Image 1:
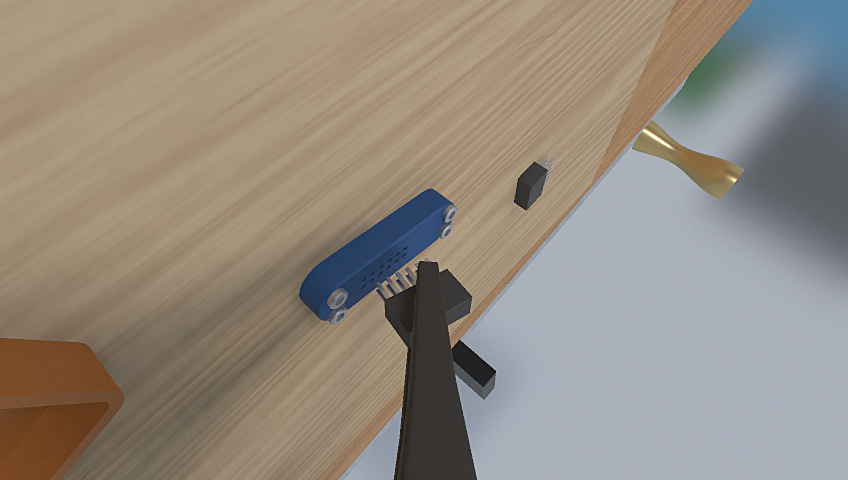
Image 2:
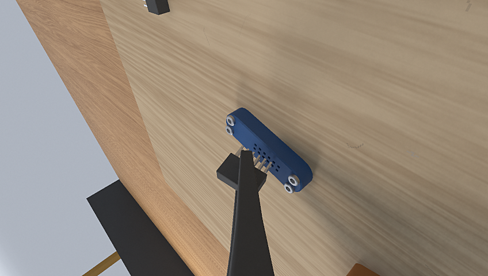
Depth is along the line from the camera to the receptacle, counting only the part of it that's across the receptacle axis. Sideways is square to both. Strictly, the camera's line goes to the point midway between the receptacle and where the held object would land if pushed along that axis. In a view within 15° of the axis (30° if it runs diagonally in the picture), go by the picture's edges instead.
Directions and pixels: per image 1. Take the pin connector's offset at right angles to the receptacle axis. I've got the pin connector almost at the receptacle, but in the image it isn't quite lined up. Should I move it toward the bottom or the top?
bottom

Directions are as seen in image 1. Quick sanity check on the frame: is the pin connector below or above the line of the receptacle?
Above

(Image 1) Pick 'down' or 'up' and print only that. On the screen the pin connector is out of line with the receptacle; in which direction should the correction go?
down

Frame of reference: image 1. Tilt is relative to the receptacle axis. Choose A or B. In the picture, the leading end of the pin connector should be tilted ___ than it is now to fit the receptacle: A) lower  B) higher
A

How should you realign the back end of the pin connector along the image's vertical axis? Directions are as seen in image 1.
Tilt it up

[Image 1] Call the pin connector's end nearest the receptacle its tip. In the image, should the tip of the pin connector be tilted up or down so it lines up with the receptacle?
down

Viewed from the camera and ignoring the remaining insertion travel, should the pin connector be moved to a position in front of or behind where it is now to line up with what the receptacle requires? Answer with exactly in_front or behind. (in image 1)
in_front

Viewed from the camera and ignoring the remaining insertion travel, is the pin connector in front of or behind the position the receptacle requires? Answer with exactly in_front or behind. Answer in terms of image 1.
behind

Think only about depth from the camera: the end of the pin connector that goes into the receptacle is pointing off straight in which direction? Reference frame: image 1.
Away from the camera
